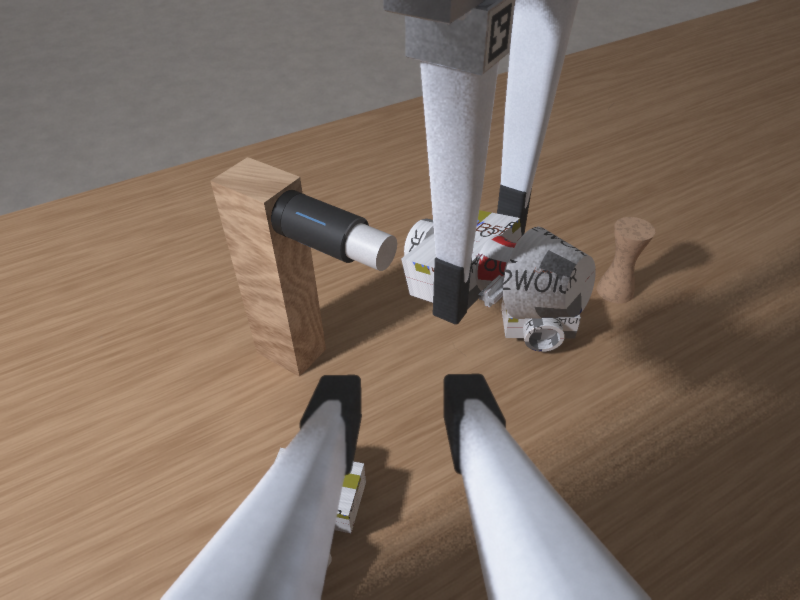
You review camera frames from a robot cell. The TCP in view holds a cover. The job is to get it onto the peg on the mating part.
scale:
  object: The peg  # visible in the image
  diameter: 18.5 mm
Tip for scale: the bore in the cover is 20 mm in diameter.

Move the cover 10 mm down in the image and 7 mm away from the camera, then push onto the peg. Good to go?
No. Swing the cover's rear end 5° down in the image and 14° away from the camera, pivoting on its leading end. Then make that move, and push it straight on.
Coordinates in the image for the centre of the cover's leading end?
(422, 245)
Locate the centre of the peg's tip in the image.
(386, 253)
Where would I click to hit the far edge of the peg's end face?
(394, 256)
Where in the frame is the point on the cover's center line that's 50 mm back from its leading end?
(514, 269)
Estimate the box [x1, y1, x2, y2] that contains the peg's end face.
[375, 235, 397, 271]
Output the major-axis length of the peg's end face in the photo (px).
38 px
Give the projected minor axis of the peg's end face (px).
17 px
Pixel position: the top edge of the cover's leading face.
(430, 219)
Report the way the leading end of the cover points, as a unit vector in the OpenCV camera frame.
[-0.74, -0.25, 0.62]
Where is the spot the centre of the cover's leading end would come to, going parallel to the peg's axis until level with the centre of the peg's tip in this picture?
(388, 232)
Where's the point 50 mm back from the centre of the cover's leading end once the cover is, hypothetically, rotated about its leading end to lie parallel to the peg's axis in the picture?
(520, 285)
